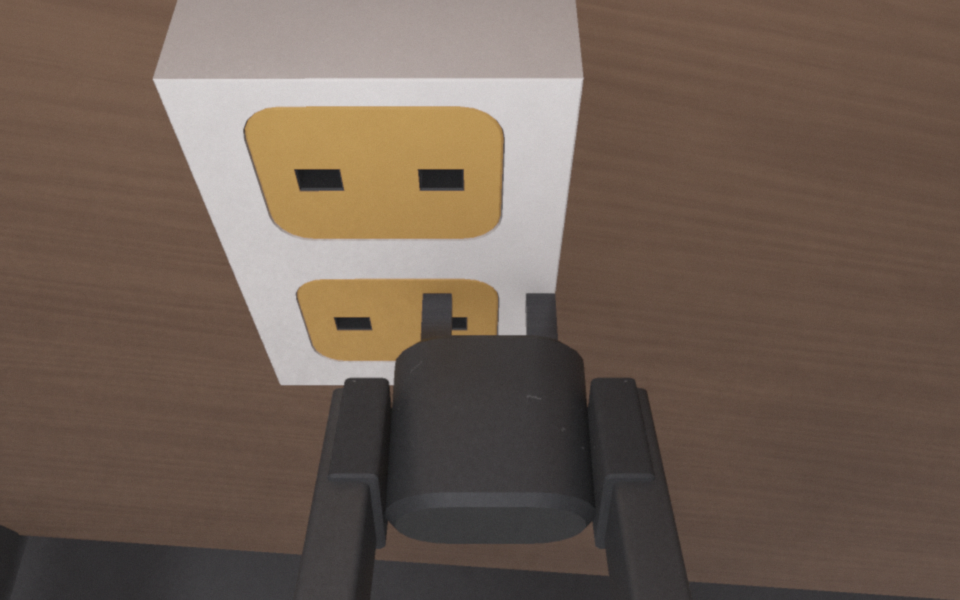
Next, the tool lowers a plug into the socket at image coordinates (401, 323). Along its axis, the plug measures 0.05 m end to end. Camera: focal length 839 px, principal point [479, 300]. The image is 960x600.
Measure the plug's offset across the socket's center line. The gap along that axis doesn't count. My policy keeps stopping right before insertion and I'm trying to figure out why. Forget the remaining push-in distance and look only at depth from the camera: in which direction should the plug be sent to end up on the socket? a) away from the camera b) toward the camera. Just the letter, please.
a
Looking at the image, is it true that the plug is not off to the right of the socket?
No
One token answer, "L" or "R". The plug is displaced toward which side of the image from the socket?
R
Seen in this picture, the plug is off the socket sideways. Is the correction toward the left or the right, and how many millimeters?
Toward the left, 19.2 mm
